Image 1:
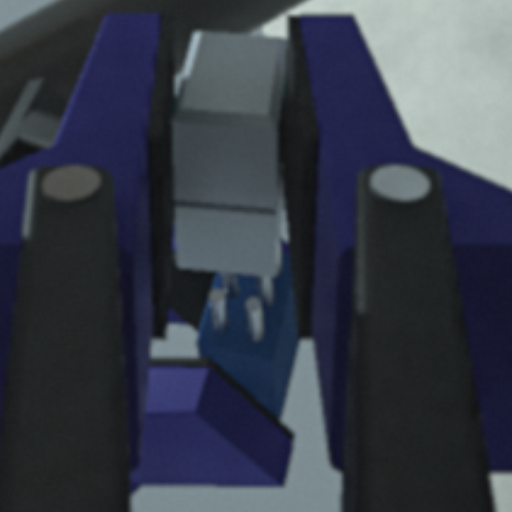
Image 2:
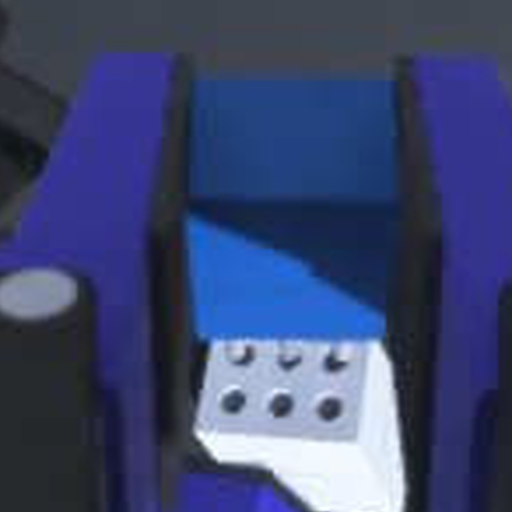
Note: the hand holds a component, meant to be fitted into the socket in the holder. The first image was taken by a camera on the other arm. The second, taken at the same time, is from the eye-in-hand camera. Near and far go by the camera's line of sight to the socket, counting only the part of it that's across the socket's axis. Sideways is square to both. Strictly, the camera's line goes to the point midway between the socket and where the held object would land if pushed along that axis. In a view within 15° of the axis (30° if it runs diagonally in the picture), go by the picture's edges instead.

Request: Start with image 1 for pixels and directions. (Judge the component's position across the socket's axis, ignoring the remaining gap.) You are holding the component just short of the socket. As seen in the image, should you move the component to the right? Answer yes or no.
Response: No
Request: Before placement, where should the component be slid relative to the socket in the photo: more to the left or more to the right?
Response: It should be slid more to the left.
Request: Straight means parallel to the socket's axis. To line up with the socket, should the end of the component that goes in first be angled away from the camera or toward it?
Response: away
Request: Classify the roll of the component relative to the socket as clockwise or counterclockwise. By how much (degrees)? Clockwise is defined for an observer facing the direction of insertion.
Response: Counterclockwise, 9 degrees
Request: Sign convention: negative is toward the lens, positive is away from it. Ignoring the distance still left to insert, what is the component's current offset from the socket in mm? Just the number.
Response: 3.4
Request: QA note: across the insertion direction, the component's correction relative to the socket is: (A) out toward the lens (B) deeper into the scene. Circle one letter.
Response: A
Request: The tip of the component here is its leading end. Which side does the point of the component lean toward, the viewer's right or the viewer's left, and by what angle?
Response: The viewer's left, 3°
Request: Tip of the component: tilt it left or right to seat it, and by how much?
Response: Right by 3°
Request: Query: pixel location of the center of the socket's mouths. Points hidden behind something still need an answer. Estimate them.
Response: [235, 220]
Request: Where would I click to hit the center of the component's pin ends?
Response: [245, 265]
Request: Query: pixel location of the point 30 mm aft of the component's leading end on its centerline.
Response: [256, 358]
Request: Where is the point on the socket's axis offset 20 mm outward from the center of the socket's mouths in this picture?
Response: [237, 325]
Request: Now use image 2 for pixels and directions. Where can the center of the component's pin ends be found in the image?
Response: [288, 325]
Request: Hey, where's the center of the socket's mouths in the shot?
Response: [283, 380]
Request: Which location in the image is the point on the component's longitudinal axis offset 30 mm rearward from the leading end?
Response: [292, 168]
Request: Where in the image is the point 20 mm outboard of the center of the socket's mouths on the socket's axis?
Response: [229, 294]
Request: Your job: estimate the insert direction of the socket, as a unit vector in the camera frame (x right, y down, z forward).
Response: [0.26, 0.61, 0.75]
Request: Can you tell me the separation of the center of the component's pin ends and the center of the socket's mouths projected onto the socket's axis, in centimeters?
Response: 1.21 cm
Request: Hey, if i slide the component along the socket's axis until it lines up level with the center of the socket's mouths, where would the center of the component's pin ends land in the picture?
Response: [317, 375]
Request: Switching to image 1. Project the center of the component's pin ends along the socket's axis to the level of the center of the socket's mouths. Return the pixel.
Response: [244, 201]
